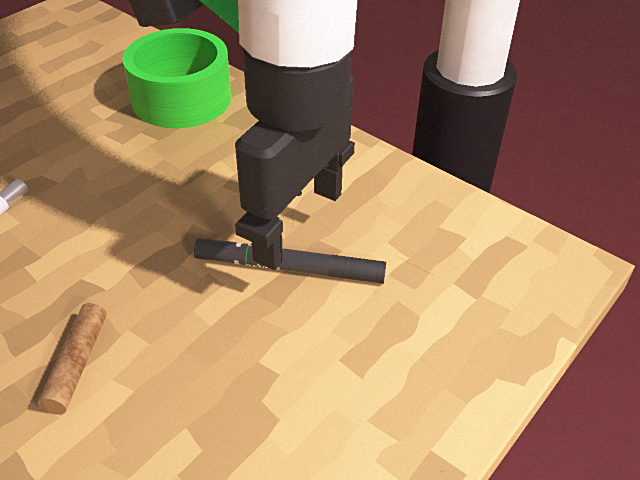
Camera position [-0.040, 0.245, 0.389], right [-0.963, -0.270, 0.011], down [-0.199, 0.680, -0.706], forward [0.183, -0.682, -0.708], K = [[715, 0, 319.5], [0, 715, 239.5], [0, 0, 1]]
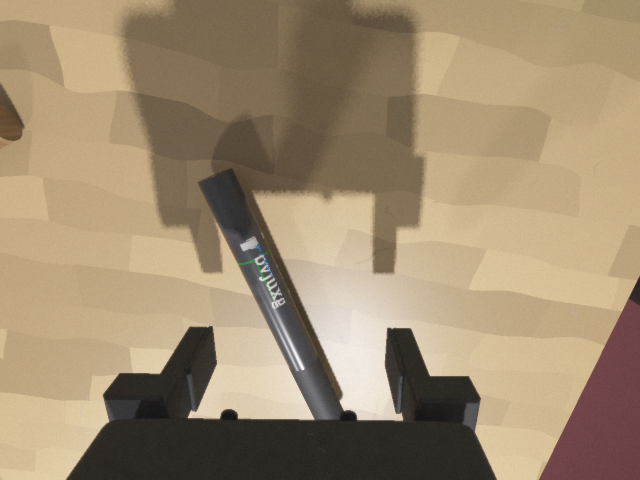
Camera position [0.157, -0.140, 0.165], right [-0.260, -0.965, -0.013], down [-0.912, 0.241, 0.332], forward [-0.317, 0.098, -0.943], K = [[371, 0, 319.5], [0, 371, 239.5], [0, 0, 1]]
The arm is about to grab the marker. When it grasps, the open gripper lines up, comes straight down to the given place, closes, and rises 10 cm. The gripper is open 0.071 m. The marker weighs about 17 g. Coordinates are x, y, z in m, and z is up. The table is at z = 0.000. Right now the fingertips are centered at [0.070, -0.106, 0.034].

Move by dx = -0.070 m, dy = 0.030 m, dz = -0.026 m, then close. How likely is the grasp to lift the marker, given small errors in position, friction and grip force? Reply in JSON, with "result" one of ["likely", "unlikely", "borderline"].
{"result": "unlikely"}

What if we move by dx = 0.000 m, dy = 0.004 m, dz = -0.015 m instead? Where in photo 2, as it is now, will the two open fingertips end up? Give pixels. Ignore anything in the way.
[216, 327] and [372, 328]

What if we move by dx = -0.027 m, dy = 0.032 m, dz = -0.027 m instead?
[189, 369] and [326, 370]

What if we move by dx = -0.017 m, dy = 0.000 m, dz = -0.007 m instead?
[232, 366] and [390, 367]

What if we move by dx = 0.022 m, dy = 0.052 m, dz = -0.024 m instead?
[110, 300] and [259, 301]

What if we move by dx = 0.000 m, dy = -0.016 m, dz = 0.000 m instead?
[250, 336] and [422, 338]

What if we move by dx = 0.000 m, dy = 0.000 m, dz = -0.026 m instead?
[230, 312] and [377, 313]
